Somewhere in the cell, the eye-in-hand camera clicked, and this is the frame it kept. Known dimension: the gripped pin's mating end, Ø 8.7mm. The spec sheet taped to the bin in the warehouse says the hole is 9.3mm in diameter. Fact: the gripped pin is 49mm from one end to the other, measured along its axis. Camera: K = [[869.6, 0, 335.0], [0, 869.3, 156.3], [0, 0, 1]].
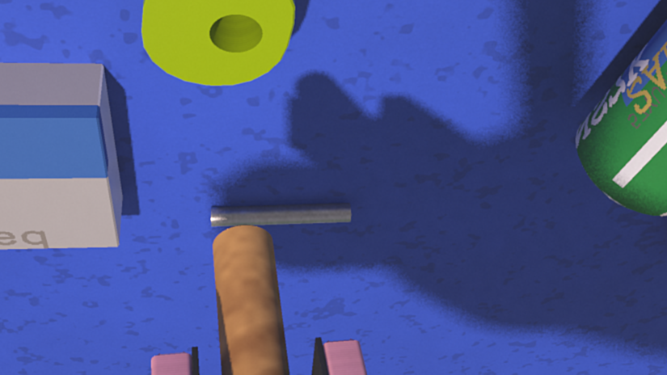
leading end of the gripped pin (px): (242, 239)
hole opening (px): (236, 33)
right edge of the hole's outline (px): (262, 33)
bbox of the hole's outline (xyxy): [209, 14, 262, 52]
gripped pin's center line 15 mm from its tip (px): (251, 327)
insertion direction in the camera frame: [-0.09, -0.79, 0.61]
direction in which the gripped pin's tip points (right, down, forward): [-0.15, -0.73, 0.67]
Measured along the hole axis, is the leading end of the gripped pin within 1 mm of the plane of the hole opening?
no
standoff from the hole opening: 42.3 mm
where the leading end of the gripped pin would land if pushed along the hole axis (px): (236, 34)
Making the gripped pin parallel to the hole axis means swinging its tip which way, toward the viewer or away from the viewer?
toward
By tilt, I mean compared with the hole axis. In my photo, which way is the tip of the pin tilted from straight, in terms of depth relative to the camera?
Away from the camera
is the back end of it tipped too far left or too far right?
right
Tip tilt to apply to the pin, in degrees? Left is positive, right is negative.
-3°
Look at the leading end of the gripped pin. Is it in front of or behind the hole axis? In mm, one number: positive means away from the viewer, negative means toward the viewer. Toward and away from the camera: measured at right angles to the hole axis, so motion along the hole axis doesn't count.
+0.2
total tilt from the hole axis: 6 deg
